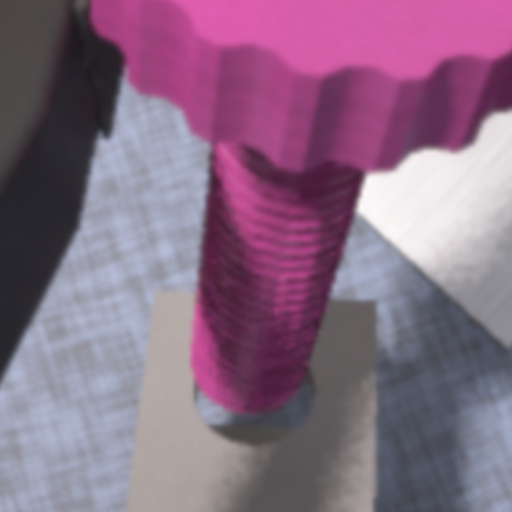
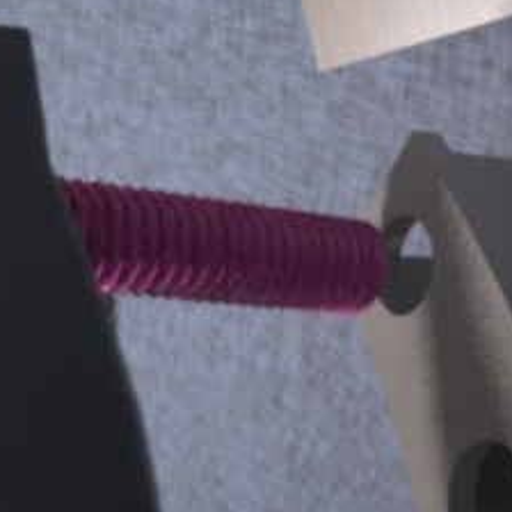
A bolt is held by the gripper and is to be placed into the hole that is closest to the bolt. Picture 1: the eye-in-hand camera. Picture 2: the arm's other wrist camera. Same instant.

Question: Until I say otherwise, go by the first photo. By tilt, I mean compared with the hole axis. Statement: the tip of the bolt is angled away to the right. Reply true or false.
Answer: false

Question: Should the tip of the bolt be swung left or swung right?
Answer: It should be swung right.
